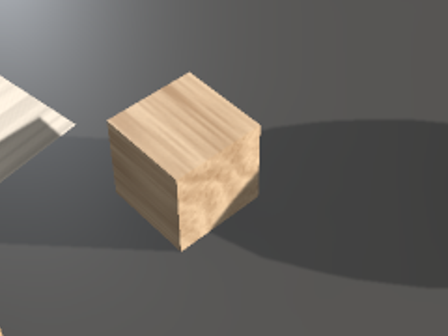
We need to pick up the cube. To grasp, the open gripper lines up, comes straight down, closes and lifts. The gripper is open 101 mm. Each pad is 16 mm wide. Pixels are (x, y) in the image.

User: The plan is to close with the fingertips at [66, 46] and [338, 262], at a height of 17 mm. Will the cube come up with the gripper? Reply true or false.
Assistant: true
